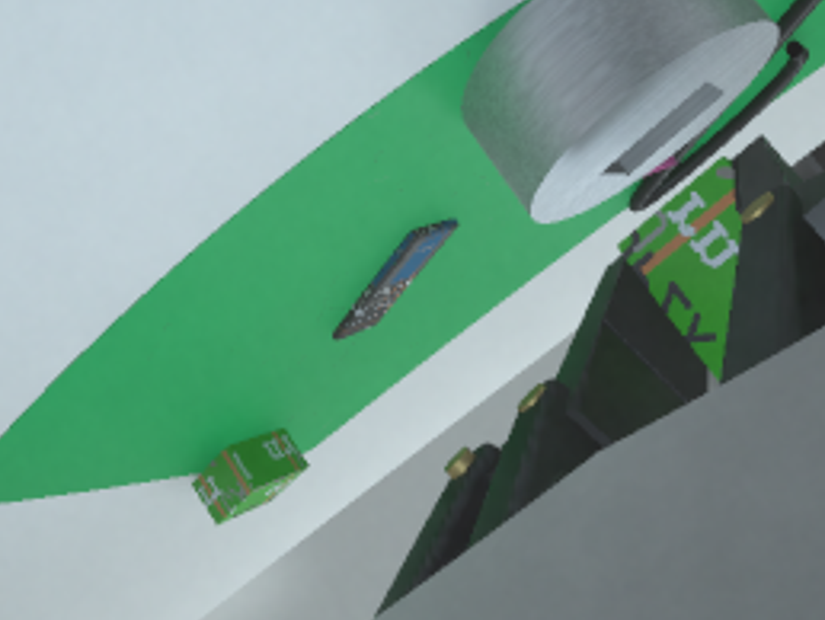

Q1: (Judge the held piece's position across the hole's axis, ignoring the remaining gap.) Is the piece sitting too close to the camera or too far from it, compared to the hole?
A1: Too close

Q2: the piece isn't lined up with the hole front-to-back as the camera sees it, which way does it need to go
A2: back, away from the camera

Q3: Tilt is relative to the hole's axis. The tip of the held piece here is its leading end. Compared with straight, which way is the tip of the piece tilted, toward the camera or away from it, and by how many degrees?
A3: Away from the camera, 3°

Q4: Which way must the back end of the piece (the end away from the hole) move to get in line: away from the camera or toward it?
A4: Away from the camera

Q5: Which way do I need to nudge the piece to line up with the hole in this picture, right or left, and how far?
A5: Right, 6.1 mm
